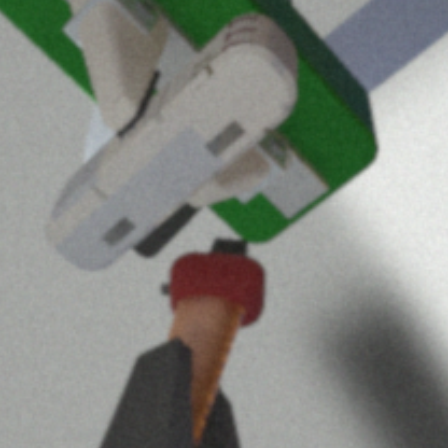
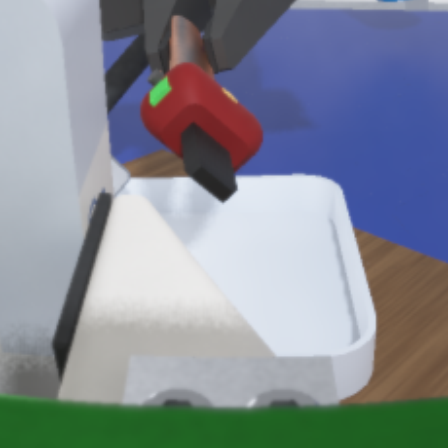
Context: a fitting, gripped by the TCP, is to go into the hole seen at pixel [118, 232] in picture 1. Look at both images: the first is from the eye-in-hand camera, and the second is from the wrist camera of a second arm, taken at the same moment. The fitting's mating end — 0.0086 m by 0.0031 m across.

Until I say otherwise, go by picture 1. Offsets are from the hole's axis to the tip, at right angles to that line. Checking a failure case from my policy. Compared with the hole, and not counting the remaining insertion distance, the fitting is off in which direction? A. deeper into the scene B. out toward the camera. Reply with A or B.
B

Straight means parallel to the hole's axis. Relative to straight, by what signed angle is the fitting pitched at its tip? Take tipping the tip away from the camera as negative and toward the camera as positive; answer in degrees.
-3°

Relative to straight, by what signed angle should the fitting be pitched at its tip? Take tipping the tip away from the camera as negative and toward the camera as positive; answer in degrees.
+3°

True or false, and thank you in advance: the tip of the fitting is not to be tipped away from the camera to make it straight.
True

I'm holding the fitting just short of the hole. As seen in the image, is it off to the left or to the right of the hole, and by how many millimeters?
To the right, 28.0 mm

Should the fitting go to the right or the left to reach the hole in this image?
The left

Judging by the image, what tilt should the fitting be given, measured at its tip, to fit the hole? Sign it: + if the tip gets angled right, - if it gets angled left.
-6°

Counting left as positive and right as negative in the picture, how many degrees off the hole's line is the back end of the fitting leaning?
6°

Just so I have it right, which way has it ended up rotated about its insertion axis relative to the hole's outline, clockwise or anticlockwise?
Clockwise

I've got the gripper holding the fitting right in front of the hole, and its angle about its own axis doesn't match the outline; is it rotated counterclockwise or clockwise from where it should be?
It's rotated 45° clockwise from where it should be.

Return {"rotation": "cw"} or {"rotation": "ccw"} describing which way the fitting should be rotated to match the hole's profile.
{"rotation": "ccw"}

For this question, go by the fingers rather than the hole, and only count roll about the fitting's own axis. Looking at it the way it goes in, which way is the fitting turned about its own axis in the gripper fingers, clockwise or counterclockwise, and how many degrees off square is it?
31° clockwise
